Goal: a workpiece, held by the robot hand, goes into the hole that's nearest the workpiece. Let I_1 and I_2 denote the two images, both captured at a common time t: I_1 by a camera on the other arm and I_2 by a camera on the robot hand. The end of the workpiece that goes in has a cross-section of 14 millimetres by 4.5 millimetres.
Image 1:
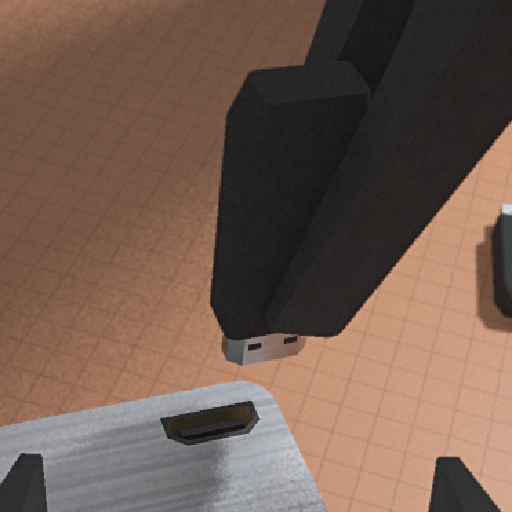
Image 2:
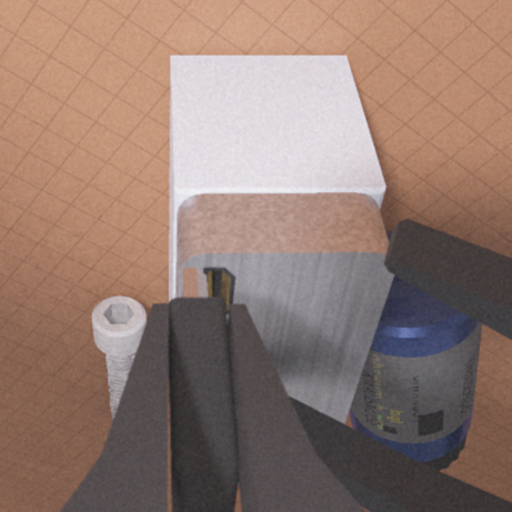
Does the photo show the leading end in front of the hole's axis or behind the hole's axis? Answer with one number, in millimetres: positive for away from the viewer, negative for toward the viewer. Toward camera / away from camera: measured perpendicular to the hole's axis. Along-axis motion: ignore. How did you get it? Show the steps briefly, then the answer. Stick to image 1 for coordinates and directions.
Image 1: leading end at (265, 352), hole at (212, 424)
Image 2: leading end at (193, 292), hole at (217, 294)
Let g be the gap along the axis, d the offset away from image 1's camera, and s the offset to the right in image 1
s ≈ 7.1 mm
In image 1 it looks 12.9 mm out along the axis: 0.65 g + 0.76 d - 0.03 s = 12.9
In image 2 it looks -0.8 mm out along the axis: 0.74 g - 0.34 d - 0.57 s = -0.8
Solving: g = 8.8 mm, d = 9.7 mm
Answer: 9.7
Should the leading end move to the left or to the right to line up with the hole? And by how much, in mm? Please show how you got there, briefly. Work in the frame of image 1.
Leading end at (265, 352), hole at (212, 424)
Gap along the axis ≈ 8.8 mm
Pushed straight in, it lands at (259, 388)
Its miss has a component of 41.7 px to the right
Scale that way ≈ 5.85 px/mm
Offset = 41.7 / 5.85 = 7.1 mm
Answer: left, 7.1 mm
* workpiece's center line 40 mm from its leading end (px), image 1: (299, 140)
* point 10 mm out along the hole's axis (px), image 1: (216, 383)
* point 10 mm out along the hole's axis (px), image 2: (220, 331)
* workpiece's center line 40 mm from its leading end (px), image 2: (203, 478)
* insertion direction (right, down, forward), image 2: [-0.02, -0.76, 0.65]
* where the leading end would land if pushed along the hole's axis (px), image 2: (191, 259)
